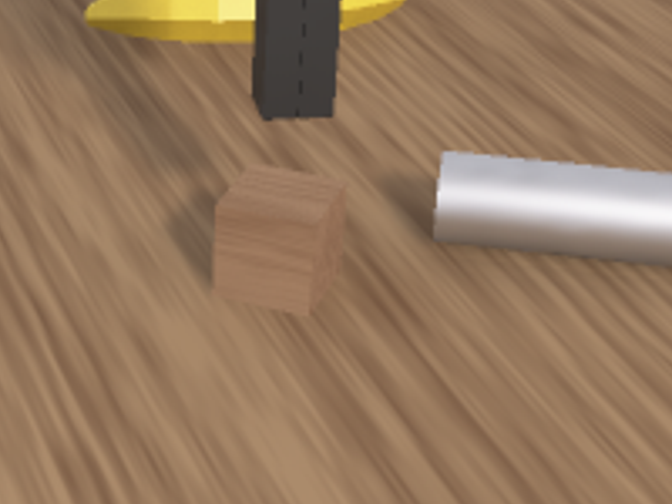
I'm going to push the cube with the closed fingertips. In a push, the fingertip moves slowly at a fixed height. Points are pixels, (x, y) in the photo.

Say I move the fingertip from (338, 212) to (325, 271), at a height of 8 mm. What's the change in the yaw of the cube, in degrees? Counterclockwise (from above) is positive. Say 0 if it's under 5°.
-55
